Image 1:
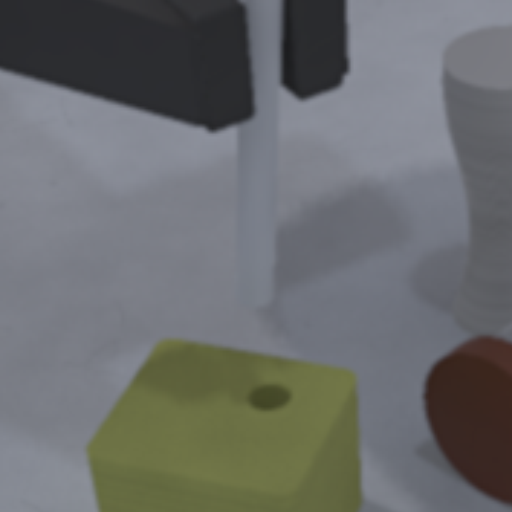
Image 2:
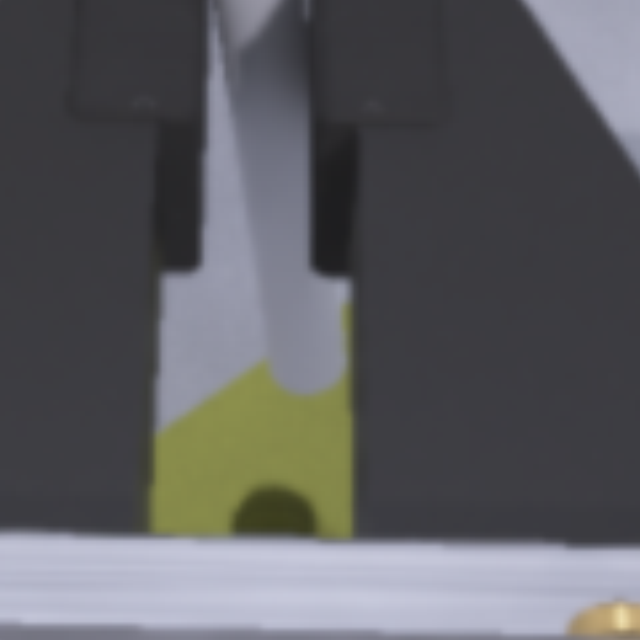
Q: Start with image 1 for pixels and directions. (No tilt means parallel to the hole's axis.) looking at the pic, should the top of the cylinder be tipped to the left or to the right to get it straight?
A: left
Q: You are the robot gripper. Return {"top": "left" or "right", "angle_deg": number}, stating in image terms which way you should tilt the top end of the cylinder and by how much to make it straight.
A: {"top": "left", "angle_deg": 6}
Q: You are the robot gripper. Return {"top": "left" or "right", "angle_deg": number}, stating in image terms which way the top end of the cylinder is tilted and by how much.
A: {"top": "right", "angle_deg": 6}
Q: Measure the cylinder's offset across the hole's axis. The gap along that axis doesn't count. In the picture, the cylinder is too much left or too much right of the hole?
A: Too much left
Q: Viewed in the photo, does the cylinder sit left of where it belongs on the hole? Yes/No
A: Yes
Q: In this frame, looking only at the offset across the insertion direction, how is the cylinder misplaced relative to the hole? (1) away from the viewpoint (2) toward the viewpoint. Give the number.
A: 2
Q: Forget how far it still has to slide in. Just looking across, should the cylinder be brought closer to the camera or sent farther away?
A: farther away
